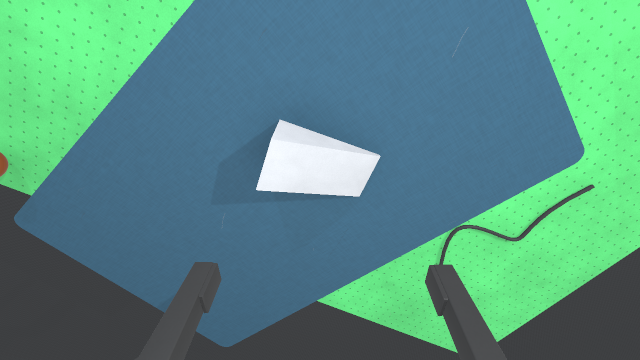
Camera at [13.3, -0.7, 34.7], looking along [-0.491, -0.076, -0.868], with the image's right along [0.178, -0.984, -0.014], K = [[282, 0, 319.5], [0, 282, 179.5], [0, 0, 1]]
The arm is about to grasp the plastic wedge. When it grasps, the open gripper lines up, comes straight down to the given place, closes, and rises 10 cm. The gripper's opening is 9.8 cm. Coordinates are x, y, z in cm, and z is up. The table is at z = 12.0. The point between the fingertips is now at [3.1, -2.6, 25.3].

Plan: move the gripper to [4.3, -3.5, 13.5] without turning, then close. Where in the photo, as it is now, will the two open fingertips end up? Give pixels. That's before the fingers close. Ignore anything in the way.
[277, 150] and [397, 151]

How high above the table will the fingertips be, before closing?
1.5 cm

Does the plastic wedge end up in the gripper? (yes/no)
no
